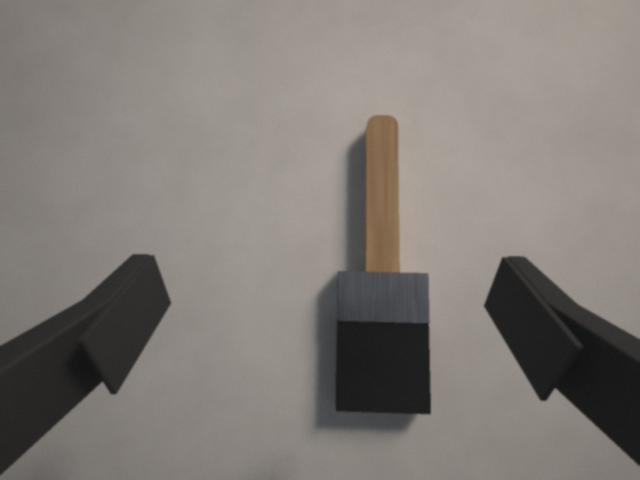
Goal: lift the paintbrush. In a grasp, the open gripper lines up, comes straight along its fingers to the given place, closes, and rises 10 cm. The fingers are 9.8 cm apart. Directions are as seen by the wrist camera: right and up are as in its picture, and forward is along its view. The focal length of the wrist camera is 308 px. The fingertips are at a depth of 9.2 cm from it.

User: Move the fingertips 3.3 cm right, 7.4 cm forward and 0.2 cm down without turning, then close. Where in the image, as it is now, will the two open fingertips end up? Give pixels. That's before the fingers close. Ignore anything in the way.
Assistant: [293, 265] and [475, 266]

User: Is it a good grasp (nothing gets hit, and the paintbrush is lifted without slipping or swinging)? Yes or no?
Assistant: Yes

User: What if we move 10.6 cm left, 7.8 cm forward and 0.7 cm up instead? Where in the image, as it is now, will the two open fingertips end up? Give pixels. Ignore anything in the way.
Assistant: [45, 249] and [220, 250]

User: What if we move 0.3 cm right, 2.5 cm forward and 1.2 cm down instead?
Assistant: [203, 303] and [462, 305]
